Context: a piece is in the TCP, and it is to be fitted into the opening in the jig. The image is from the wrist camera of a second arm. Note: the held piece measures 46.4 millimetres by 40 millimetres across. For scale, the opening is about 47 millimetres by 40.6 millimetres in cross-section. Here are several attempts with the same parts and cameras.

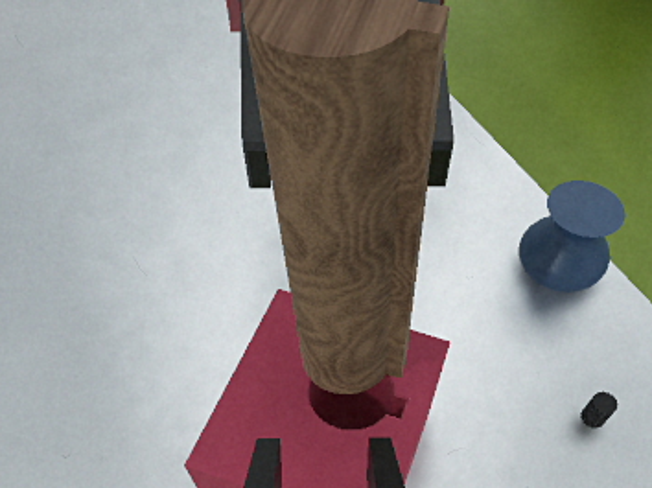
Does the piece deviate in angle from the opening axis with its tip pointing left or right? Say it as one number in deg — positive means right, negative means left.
2
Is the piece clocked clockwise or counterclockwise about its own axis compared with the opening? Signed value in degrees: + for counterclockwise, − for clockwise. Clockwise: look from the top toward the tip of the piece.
4
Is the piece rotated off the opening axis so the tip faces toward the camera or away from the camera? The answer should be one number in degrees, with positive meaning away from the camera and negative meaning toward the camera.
1
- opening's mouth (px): (350, 391)

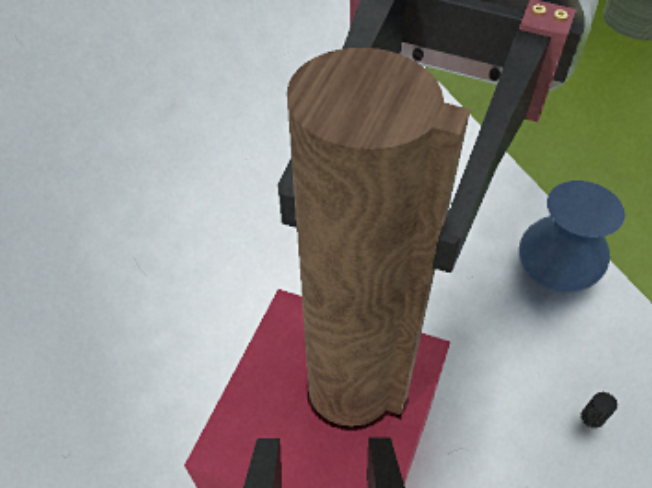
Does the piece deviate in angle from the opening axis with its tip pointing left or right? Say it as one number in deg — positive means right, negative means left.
0
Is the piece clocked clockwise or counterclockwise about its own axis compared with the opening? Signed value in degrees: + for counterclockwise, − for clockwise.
0
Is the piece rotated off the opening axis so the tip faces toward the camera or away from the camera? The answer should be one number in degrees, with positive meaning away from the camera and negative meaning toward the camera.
0
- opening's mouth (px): (350, 391)

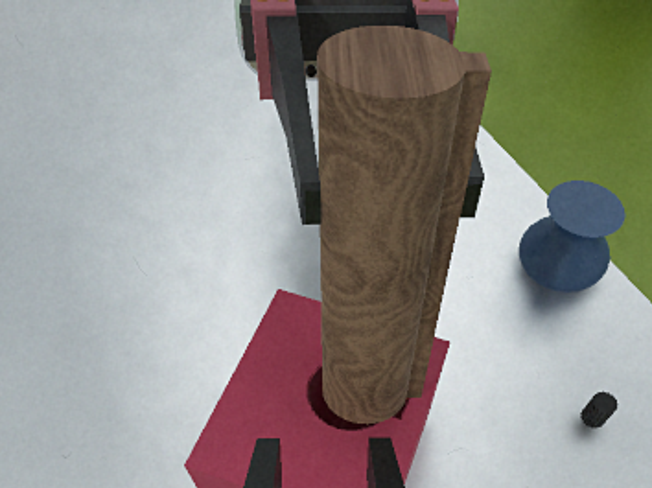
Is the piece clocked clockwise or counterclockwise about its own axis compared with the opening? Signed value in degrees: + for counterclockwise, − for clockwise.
22
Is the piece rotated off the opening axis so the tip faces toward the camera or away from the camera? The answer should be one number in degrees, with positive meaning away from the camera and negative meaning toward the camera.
-7
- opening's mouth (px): (350, 391)

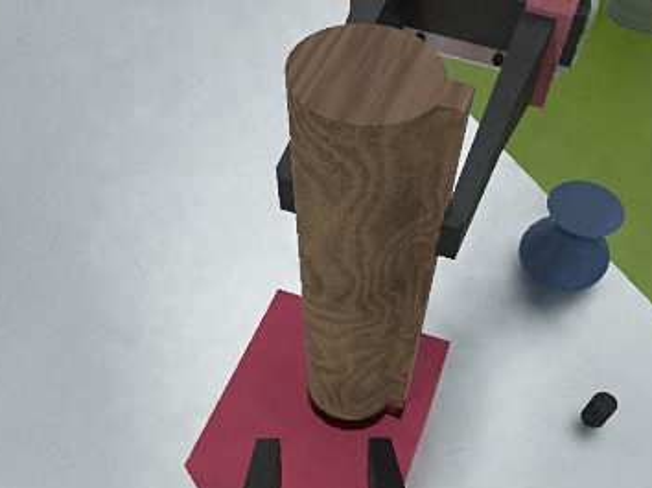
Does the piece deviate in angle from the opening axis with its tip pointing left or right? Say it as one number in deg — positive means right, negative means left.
0
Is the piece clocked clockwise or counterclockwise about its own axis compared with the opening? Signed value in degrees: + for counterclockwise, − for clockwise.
0
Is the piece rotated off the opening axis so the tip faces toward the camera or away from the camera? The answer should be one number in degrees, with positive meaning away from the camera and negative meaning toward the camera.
0
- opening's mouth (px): (350, 391)

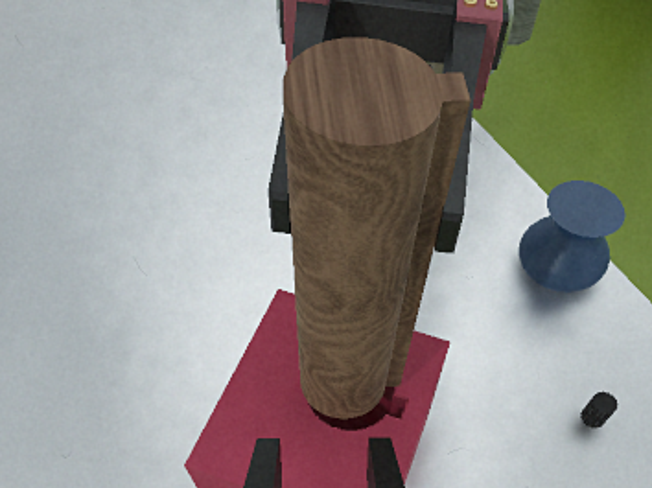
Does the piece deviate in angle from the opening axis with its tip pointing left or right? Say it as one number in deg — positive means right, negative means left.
-1
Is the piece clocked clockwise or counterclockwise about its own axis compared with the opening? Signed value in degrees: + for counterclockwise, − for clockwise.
26
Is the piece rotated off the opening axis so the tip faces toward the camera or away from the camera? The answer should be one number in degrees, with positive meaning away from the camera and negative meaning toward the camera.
2
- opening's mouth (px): (350, 391)

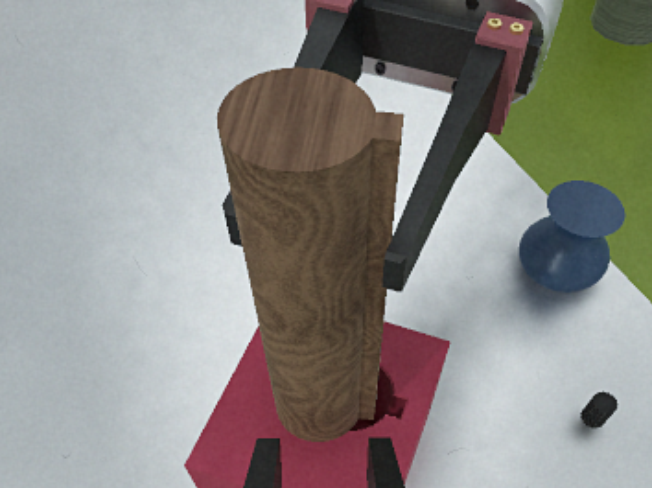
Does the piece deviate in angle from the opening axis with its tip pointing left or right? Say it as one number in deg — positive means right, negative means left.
1
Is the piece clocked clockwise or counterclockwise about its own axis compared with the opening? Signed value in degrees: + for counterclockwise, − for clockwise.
13
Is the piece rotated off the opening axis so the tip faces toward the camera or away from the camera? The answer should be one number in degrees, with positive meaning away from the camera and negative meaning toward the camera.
0
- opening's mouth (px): (350, 391)

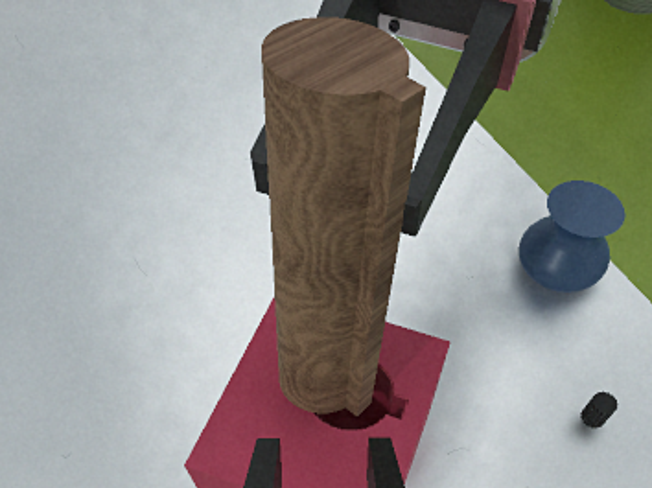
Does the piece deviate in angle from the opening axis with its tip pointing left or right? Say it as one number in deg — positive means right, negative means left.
-3
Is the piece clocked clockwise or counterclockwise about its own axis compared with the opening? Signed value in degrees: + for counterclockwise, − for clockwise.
-20
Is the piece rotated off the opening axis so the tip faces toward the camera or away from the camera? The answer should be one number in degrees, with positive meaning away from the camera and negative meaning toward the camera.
-5
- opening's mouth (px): (350, 391)

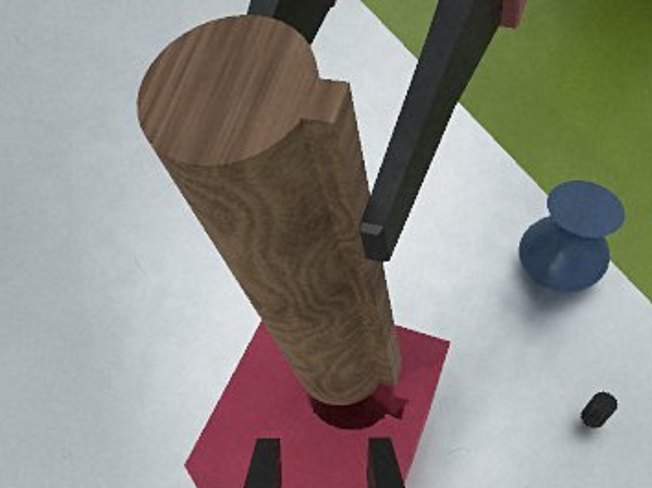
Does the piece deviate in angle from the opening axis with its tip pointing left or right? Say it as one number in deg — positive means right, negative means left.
10
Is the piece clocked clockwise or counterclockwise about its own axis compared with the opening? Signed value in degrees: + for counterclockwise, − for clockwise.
2
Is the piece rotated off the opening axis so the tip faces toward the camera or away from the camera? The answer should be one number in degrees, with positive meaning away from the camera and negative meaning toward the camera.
10
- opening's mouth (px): (350, 391)
